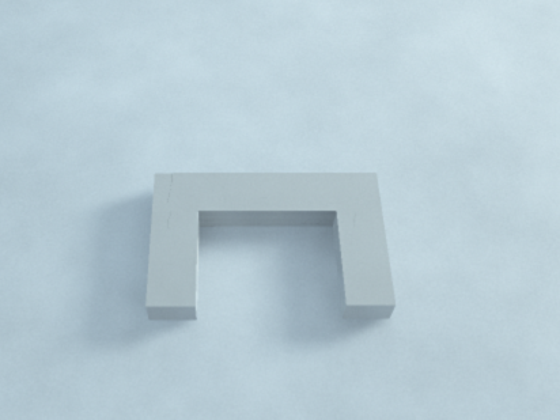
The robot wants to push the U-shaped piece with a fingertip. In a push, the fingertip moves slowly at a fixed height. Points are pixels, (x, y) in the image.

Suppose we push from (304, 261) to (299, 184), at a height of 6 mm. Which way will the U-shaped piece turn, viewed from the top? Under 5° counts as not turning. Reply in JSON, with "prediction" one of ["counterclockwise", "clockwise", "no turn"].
{"prediction": "counterclockwise"}
